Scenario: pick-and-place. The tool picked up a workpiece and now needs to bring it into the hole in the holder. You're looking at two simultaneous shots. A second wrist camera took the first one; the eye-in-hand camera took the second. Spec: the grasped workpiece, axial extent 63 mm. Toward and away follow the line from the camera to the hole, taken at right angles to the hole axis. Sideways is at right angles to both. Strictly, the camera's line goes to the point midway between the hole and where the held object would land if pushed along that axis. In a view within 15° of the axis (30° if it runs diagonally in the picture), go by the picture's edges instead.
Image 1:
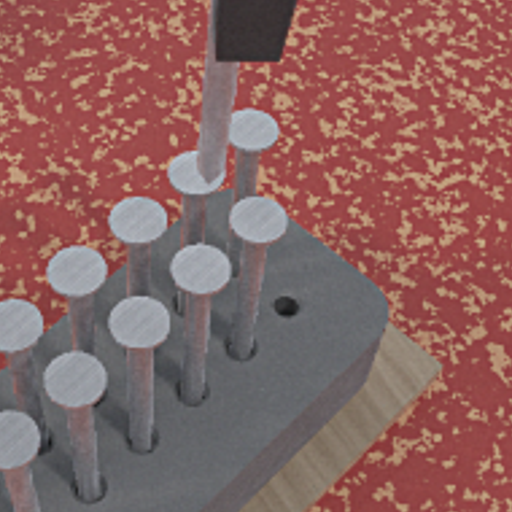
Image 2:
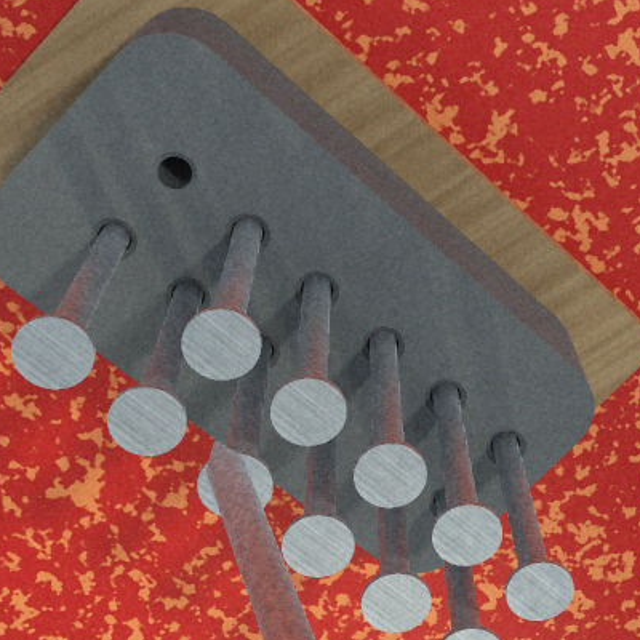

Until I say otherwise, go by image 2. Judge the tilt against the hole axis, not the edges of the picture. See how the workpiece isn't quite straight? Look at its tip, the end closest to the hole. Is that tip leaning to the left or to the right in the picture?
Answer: Left
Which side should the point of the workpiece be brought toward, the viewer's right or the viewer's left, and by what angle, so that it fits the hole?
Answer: The viewer's right, 14°
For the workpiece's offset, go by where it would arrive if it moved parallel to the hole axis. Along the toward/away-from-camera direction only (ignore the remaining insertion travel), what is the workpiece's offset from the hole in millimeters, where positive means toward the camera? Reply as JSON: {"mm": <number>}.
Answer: {"mm": -13.4}
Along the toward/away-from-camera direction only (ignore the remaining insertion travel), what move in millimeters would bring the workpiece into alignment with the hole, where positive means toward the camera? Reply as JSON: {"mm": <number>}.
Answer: {"mm": 13.4}
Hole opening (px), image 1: [286, 304]
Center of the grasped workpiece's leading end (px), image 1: [208, 182]
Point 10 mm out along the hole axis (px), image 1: [292, 276]
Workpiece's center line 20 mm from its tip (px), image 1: [215, 124]
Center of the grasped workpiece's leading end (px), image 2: [216, 442]
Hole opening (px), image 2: [174, 174]
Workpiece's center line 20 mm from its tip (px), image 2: [248, 530]
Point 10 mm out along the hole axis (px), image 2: [164, 194]
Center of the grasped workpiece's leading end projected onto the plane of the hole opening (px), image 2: [248, 287]
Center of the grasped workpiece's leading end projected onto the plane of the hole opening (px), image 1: [196, 344]
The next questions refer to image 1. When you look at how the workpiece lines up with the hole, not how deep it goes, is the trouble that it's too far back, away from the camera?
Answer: No
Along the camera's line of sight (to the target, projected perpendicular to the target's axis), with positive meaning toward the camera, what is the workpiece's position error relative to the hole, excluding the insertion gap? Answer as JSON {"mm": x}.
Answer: {"mm": 12.1}
